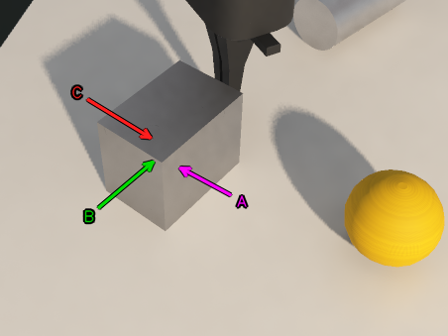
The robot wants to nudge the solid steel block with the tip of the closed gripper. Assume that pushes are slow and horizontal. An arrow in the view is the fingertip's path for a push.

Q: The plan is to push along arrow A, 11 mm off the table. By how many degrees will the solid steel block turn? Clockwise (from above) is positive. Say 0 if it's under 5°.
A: 0
